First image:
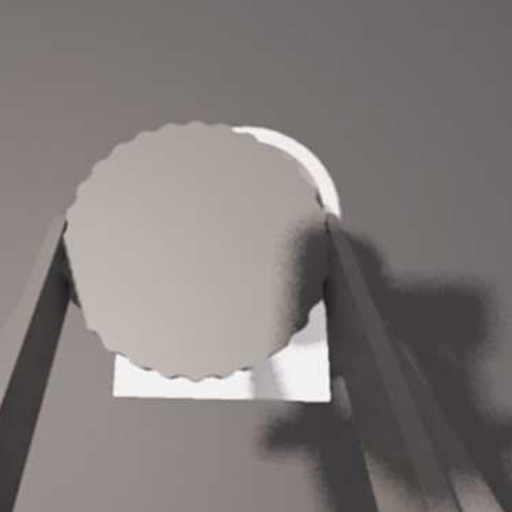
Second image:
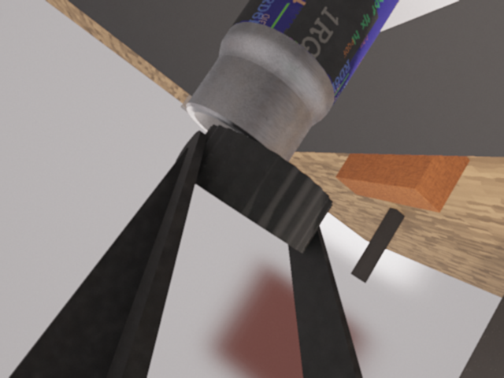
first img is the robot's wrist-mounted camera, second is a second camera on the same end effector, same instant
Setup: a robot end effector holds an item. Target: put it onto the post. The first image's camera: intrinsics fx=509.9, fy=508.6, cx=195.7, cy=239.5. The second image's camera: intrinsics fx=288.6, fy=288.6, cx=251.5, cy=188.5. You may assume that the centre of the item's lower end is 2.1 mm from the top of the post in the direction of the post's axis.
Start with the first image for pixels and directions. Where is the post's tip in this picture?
(248, 208)
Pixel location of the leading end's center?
(195, 265)
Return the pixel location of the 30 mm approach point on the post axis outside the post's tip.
(267, 144)
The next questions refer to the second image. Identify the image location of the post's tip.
(233, 141)
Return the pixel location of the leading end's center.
(269, 167)
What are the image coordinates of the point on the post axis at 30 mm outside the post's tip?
(185, 213)
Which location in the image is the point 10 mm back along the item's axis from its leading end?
(253, 193)
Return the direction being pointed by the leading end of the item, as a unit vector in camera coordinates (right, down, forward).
[0.55, -0.83, 0.08]
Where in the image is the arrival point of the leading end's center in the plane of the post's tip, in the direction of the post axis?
(273, 162)
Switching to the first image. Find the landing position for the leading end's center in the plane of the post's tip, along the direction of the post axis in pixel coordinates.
(195, 268)
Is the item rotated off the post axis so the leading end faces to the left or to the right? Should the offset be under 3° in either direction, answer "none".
none
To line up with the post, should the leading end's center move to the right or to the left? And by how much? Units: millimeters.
right, 8.4 mm
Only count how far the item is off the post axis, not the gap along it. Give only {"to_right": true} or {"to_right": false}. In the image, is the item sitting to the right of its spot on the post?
{"to_right": false}
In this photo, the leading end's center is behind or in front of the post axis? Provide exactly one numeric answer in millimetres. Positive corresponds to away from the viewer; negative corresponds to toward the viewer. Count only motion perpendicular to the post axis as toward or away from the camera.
-15.0
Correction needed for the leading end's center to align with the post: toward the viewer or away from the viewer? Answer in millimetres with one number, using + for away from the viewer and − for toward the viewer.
15.0
